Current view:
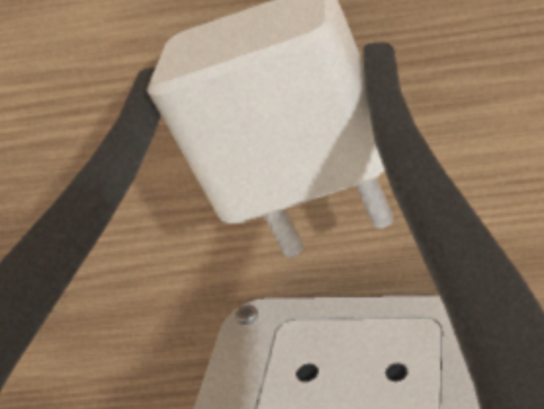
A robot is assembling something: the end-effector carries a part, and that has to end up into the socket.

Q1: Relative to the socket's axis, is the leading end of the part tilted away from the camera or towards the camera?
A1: towards
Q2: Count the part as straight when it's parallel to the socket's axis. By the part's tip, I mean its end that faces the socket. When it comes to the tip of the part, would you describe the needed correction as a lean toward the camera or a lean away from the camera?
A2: Away
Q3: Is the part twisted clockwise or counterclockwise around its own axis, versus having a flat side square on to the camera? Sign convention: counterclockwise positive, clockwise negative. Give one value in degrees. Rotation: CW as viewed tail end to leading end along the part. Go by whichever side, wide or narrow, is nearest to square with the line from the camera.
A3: -15.2
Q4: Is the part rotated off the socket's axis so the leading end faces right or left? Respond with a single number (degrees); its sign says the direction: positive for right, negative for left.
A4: +13.1
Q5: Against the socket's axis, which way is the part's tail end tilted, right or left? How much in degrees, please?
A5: left, 13.1°
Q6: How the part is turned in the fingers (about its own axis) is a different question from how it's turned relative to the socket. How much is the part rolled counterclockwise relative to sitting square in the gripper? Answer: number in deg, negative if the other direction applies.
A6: 0.0
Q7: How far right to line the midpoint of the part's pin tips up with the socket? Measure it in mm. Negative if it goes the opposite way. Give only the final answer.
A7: -2
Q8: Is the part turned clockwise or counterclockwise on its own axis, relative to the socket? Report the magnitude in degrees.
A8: counterclockwise, 8.8°
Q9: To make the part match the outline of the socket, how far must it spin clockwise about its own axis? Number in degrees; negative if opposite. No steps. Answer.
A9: +8.8
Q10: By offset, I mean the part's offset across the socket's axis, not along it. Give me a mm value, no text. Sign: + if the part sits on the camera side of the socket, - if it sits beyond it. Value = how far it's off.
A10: -8
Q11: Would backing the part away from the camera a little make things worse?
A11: Yes
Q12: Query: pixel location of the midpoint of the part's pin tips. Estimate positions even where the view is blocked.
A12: [339, 236]
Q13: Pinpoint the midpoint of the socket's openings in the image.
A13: [351, 372]
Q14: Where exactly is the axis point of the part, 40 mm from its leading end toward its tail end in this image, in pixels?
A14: [259, 70]
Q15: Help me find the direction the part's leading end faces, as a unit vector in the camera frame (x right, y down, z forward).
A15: [0.31, 0.83, 0.47]
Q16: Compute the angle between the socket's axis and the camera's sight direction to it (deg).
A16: 40.3°
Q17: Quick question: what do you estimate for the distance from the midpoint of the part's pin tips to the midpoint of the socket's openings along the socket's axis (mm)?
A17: 31 mm
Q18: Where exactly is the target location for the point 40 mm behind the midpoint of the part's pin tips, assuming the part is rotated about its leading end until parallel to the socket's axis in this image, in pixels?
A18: [310, 62]
